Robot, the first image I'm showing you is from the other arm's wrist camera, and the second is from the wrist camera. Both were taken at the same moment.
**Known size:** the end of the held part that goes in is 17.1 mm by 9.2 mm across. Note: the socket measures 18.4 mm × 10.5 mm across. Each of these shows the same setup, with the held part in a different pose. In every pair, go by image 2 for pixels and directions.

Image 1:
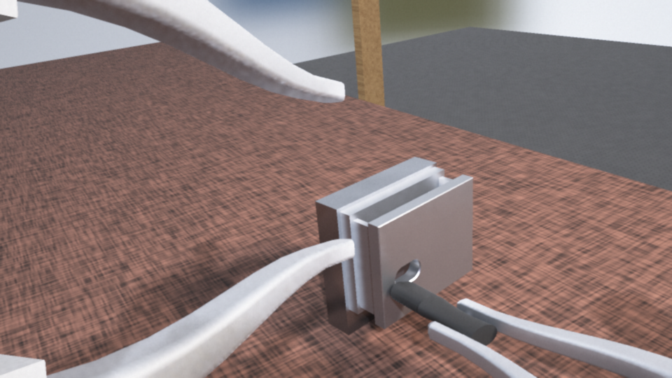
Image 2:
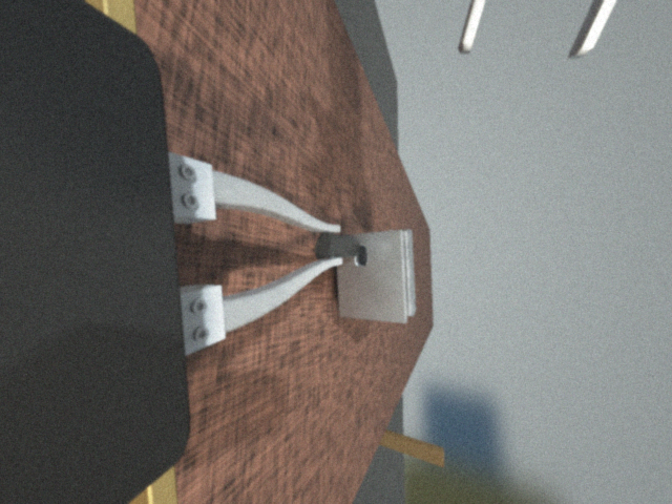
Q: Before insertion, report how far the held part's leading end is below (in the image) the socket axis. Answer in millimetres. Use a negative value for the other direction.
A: -7.4

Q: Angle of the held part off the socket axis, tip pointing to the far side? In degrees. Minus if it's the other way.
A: -1

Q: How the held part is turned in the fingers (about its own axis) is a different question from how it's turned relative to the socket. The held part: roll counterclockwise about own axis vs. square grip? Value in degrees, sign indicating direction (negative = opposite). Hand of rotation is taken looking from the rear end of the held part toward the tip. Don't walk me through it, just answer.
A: -24

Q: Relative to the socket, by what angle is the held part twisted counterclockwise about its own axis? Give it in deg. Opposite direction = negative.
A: -24
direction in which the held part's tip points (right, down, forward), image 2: [0.48, 0.01, 0.88]

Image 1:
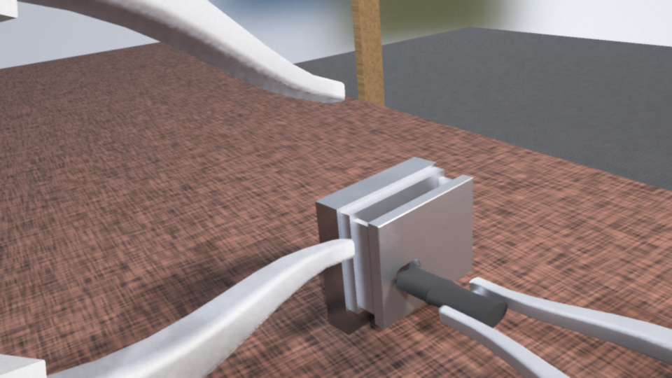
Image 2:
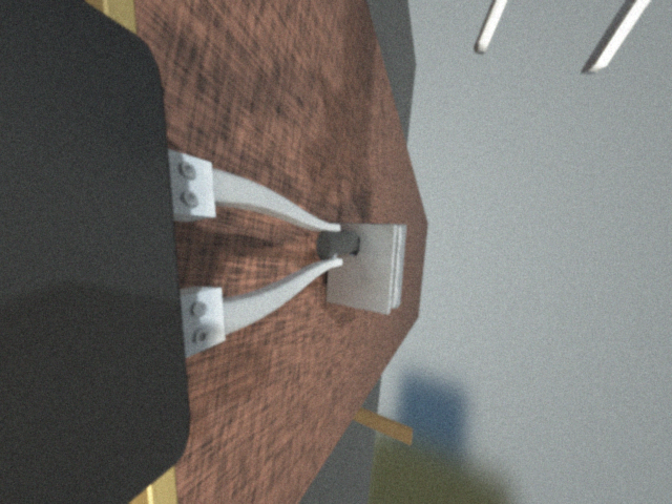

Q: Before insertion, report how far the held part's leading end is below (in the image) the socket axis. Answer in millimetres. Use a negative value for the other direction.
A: -3.3

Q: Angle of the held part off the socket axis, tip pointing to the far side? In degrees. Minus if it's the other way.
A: -1

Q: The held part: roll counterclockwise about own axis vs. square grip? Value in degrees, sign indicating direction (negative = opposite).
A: -11

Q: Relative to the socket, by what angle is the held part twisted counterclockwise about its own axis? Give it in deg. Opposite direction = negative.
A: -4
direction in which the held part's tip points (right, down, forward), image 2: [0.45, -0.09, 0.89]
